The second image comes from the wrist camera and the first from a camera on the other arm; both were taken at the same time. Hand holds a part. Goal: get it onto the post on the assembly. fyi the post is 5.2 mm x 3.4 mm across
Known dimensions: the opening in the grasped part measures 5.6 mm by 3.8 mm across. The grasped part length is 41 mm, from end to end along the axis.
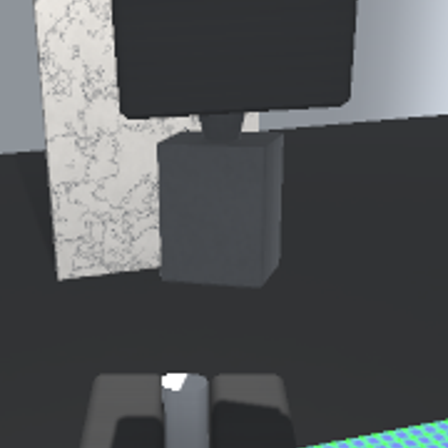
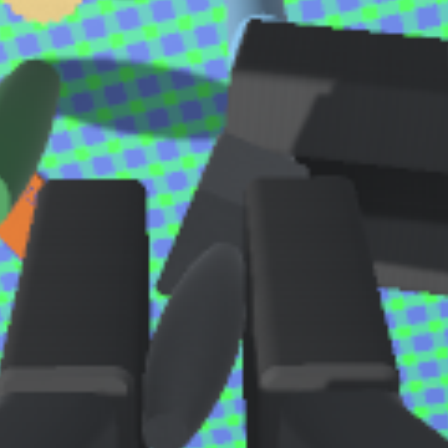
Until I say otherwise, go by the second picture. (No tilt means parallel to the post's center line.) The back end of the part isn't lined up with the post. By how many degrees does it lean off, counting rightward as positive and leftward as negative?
-9°
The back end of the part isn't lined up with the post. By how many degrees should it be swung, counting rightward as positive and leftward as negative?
+9°
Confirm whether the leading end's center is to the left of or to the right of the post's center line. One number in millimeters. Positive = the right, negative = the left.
-3.5
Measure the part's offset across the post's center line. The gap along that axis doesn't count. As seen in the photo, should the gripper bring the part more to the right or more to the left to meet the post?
It should bring it more to the right.
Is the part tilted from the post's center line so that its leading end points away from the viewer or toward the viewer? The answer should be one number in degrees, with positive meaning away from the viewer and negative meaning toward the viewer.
+3
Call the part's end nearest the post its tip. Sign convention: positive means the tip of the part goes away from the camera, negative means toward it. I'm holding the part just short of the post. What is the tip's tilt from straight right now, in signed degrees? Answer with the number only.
3
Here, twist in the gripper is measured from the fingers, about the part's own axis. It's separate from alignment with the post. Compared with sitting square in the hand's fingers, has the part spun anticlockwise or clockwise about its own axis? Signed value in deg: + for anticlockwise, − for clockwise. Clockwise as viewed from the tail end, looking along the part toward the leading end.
-21
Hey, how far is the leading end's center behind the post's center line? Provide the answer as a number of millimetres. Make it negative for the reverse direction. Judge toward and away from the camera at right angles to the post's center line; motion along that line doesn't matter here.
-5.2
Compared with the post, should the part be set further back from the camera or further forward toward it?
Further back
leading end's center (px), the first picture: (221, 273)
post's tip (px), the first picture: (184, 381)
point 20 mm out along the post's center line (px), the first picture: (177, 208)
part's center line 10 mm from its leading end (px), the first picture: (221, 177)
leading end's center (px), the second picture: (244, 197)
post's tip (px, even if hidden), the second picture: (279, 193)
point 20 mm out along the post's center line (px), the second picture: (291, 286)
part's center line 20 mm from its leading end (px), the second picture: (212, 293)
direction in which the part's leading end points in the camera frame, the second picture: [0.18, -0.50, 0.84]
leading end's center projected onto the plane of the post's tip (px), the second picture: (240, 151)
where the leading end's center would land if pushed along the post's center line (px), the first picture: (222, 359)
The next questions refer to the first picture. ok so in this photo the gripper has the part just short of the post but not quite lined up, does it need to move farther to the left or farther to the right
farther to the left
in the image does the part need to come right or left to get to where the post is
left
